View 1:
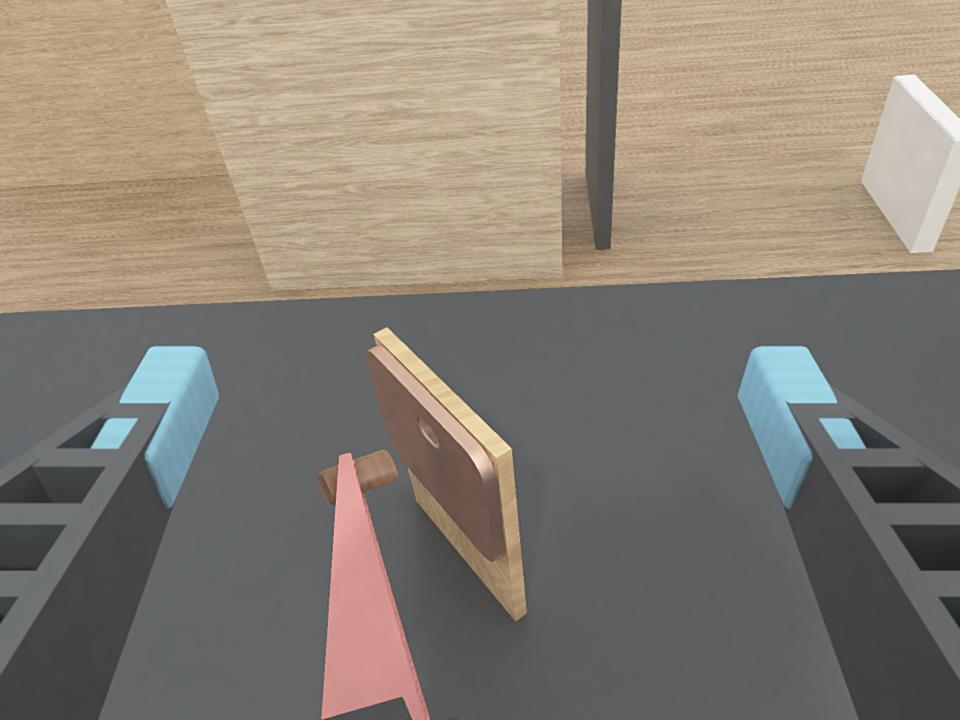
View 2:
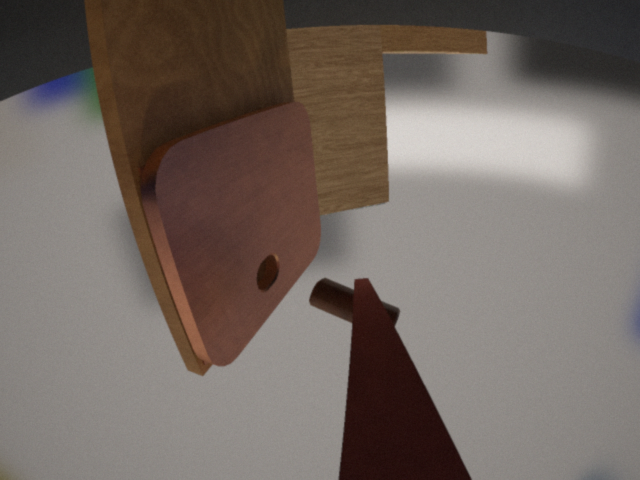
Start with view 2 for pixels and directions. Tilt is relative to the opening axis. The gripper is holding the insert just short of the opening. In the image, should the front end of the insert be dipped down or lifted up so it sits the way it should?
down

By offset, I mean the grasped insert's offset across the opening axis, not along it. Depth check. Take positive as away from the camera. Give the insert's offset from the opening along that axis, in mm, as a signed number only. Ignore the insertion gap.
-3.6

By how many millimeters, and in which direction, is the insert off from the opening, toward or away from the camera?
3.6 mm toward the camera

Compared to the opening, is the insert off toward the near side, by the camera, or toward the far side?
Toward the near side, 3.6 mm.

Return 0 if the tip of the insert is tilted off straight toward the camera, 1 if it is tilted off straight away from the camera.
0

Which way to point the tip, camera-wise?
Away from the camera.

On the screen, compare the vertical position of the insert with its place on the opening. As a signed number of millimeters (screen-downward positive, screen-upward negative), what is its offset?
+3.6 mm
